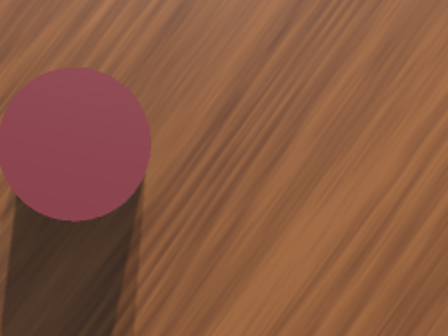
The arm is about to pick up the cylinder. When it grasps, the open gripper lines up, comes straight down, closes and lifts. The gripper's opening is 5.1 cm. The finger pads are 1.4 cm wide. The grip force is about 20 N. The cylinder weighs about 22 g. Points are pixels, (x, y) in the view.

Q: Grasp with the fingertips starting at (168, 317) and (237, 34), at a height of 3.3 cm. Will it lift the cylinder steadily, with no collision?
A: No.
